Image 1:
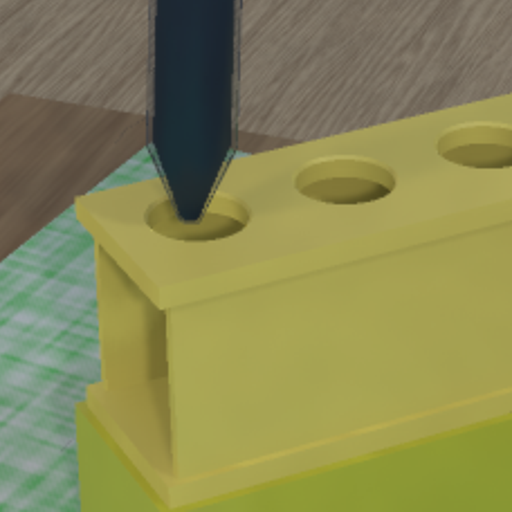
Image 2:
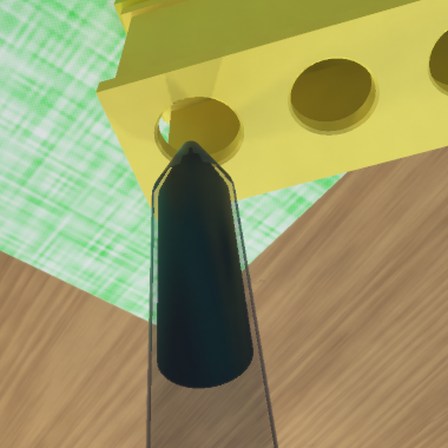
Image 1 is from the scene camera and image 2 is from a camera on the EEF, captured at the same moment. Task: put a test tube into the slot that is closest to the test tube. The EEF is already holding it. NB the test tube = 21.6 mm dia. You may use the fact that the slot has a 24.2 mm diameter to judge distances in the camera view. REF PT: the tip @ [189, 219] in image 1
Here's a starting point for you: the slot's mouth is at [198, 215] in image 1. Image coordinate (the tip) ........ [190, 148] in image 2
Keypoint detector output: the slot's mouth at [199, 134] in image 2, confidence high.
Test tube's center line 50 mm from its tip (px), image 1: [194, 24]
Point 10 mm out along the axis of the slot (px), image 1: [196, 177]
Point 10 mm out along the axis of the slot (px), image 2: [199, 156]
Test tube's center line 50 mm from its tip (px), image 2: [200, 294]
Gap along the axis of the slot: 1 mm
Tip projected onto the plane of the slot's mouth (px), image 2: [190, 145]
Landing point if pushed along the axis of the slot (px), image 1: [189, 224]

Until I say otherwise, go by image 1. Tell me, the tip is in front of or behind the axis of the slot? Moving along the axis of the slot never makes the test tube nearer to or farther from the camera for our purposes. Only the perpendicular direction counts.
In front

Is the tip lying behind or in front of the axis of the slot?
In front

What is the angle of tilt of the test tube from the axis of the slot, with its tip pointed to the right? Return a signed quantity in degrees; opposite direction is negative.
-4

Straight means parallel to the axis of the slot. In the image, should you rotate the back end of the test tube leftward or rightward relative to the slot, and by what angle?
Leftward, 4°
